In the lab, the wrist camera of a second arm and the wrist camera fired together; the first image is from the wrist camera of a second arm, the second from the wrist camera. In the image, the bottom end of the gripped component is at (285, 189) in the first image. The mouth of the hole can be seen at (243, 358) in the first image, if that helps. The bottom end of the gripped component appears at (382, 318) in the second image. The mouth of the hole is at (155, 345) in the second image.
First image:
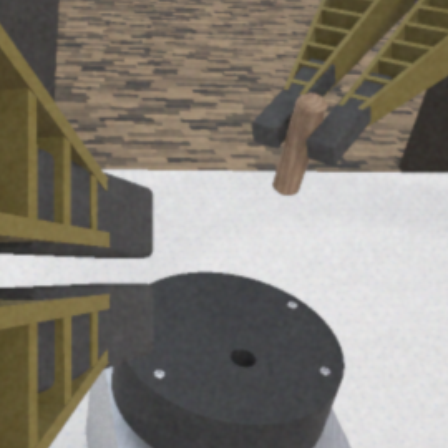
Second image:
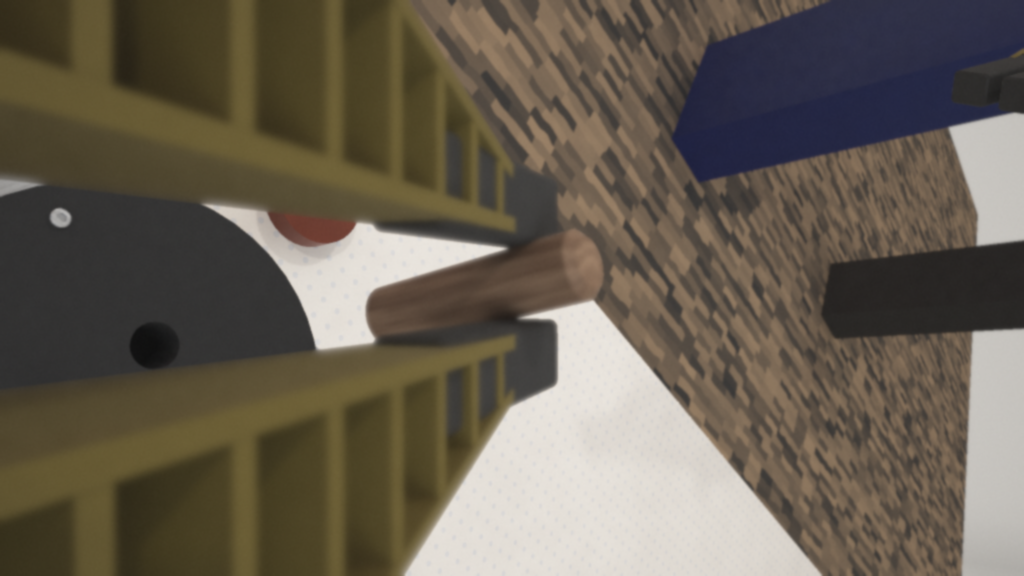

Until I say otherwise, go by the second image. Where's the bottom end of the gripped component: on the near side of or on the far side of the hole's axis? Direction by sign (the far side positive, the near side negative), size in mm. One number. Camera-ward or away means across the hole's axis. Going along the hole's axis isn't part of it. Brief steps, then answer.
The second image: leading end at (382, 318), hole at (155, 345)
The first image: leading end at (285, 189), hole at (243, 358)
Let g be the gap along the axis, d the offset away from the second image's camera, and s the offset downward in the second image
s ≈ 0.0 mm
In the second image it looks 31.8 mm out along the axis: 0.36 g + 0.93 d = 31.8
In the first image it looks 60.4 mm out along the axis: 0.76 g - 0.61 d + 0.23 s = 60.4
Solving: g = 81.6 mm, d = 2.6 mm
Answer: 2.6
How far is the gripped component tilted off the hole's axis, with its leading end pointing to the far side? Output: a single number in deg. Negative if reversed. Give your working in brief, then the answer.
If it were straight, the gripped component would be seen about 37° from end-on
It's seen about 47° from end-on
Its rear end leans 47 - 37 = 10° to the far side, so its leading end points to the near side
Answer: -10
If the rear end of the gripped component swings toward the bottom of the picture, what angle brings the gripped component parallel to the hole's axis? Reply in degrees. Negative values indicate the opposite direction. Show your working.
Leading end at (382, 318)
30 mm back along its center line: (544, 275)
If it were straight, that would be at (525, 301)
The difference has a component of 24.1 px toward the top of the picture
At about 7.67 px/mm, that's 24.1 / 7.67 = 3.1 mm
Its rear end leans asin(3.1 / 30) = 6° that way, so its leading end points toward the bottom of the picture
Answer: 6
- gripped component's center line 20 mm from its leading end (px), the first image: (299, 143)
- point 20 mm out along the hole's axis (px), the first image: (252, 321)
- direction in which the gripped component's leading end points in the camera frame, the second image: [-0.82, 0.21, 0.53]
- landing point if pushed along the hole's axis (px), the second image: (167, 344)
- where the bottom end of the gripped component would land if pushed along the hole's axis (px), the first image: (239, 361)
